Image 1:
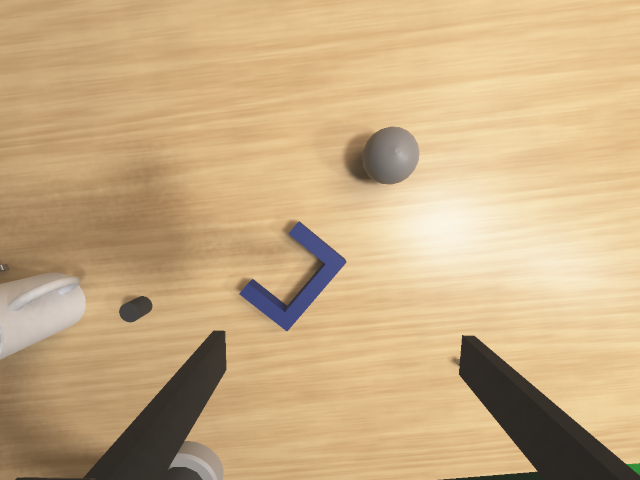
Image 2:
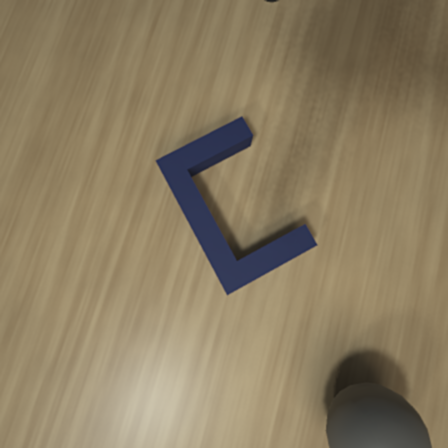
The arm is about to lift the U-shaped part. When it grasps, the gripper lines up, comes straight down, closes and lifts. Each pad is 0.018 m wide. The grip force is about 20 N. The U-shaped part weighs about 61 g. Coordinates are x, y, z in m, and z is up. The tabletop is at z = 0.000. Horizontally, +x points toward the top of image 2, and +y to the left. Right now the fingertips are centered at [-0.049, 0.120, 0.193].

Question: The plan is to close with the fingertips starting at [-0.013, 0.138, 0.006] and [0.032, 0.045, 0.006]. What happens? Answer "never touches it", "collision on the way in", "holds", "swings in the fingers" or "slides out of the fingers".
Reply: collision on the way in
